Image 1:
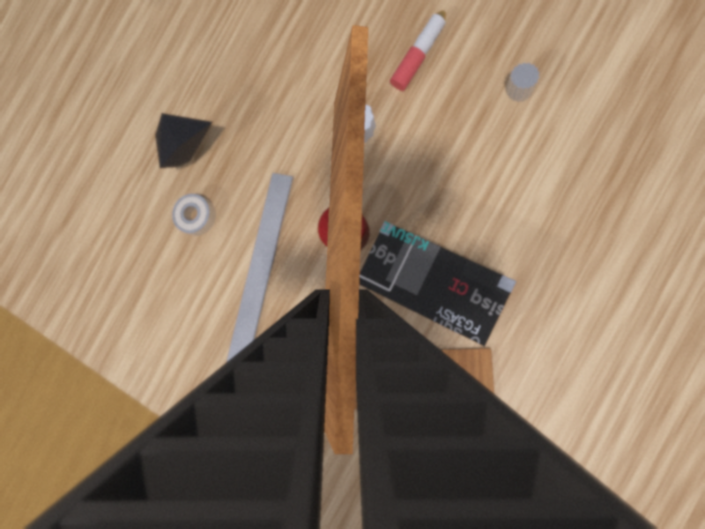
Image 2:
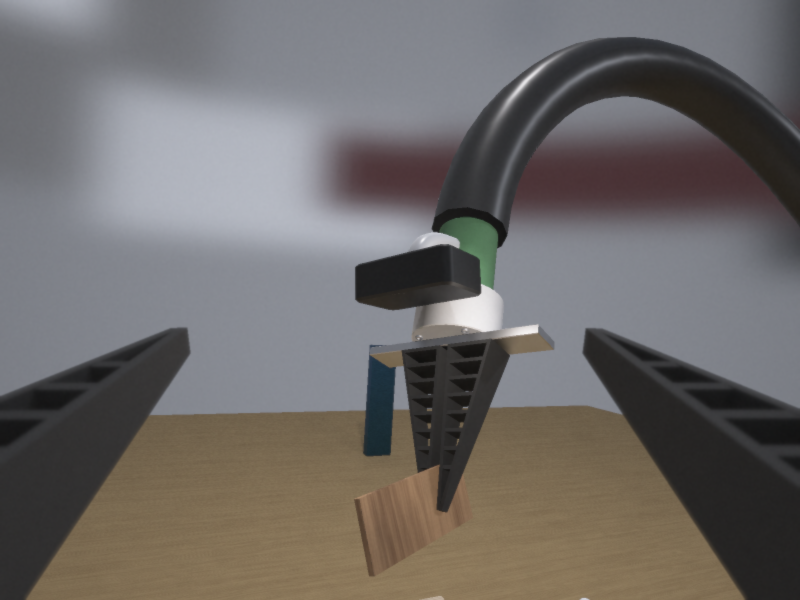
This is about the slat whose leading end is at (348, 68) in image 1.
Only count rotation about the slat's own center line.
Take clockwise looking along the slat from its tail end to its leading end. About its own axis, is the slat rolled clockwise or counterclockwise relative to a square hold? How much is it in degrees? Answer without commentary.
clockwise, 7°
